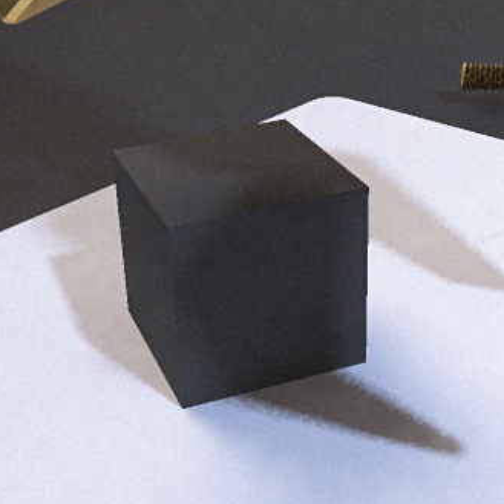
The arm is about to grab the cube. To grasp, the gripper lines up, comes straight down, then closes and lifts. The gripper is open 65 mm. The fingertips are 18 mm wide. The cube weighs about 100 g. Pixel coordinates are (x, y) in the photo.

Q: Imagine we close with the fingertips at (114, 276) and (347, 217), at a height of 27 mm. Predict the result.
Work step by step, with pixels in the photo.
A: Way in: clear.
The fingers overlap it by 22 mm from their tips.
Width at the pads: 49 mm
Once gripped, the pads press on it head-on.
Weight: about 100 g
Center of mass: (237, 254), 1 mm horizontally from the middle of where it's gripped
The pads can hold that.
Answer: It's held firmly, and lifts cleanly.
